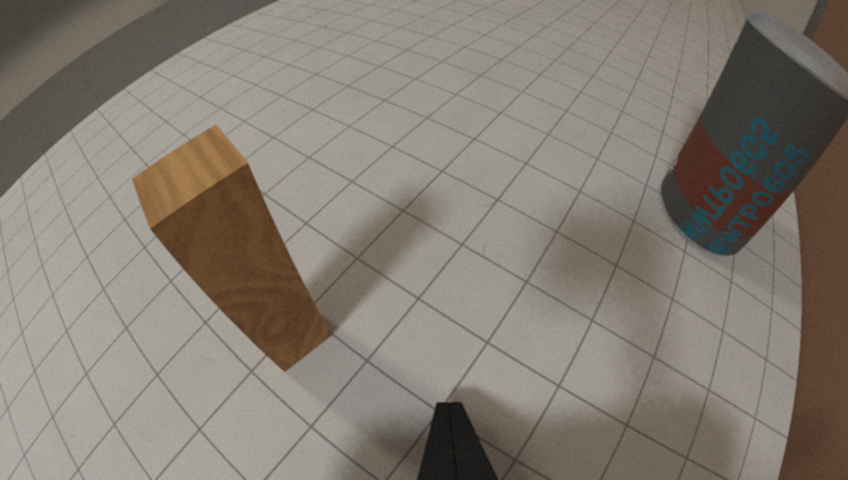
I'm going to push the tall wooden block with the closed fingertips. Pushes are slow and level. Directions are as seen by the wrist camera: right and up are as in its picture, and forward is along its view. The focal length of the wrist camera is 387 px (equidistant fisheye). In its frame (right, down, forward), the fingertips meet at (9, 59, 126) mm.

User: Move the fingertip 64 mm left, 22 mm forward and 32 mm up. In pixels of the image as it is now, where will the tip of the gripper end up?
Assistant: (286, 307)

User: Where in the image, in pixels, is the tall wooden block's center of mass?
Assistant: (252, 279)

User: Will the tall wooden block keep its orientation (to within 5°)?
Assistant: No
